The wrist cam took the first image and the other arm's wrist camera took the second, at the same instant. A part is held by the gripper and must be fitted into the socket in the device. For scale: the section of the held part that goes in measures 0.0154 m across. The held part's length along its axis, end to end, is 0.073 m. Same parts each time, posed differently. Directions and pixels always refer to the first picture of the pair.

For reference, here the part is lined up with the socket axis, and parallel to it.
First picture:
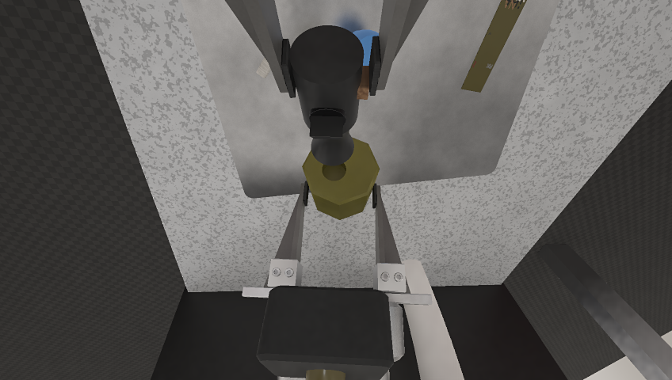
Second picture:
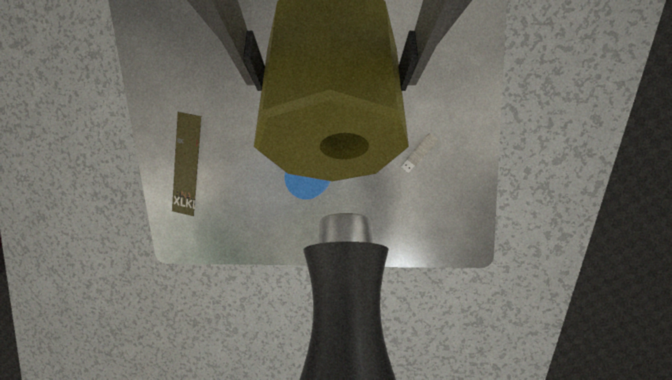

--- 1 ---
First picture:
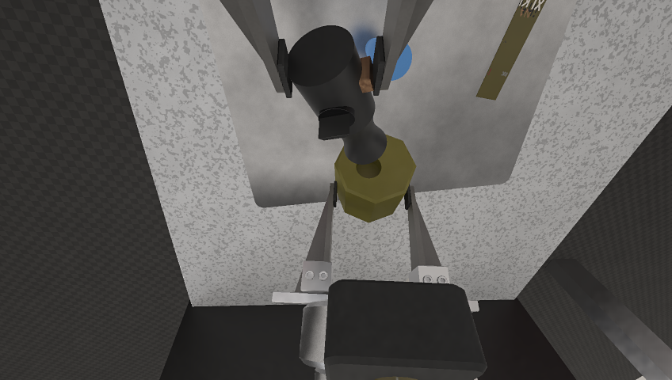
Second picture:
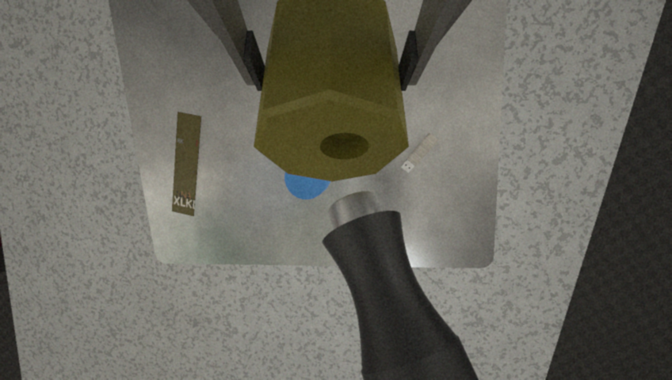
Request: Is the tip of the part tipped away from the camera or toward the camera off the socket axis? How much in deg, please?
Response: Away, 6.6°
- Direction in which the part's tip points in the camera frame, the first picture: [0.33, 0.30, 0.89]

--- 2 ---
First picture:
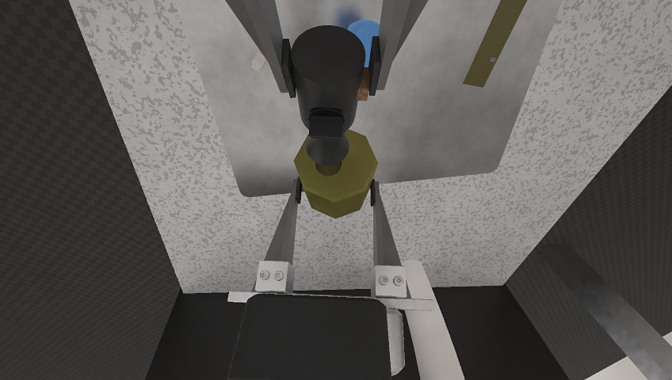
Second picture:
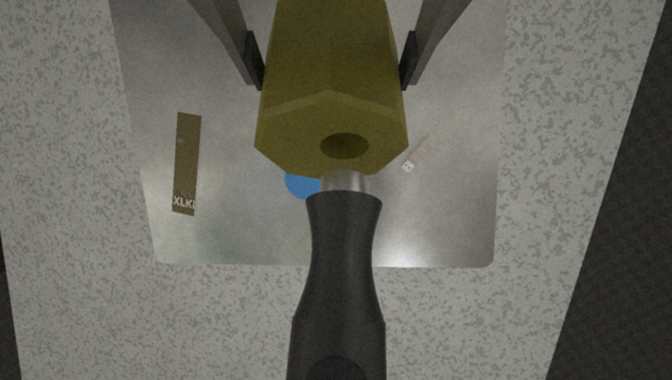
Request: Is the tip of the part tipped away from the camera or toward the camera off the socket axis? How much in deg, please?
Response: Away, 0.4°
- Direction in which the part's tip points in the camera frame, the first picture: [-0.03, 0.31, 0.95]
